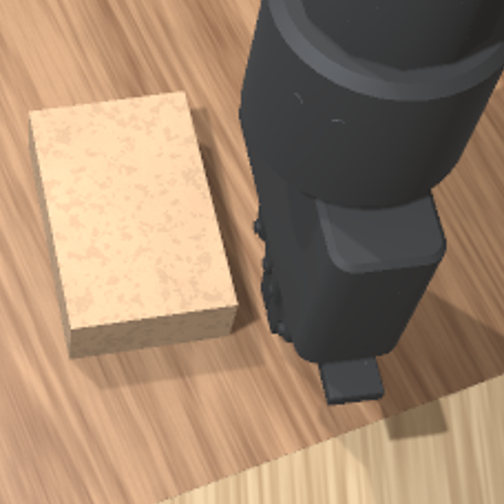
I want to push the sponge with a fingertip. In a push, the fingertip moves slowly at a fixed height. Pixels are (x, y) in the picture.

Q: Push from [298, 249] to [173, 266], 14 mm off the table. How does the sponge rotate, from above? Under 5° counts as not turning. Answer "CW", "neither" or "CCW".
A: CW
